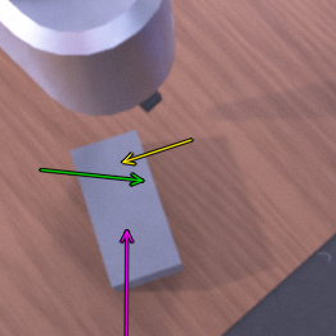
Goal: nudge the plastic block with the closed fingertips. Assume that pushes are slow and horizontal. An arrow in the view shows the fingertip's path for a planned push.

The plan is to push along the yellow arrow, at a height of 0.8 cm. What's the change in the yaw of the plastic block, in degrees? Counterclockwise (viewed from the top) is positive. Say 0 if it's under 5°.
17

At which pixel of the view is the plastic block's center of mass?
(126, 210)

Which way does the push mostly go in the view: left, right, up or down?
left
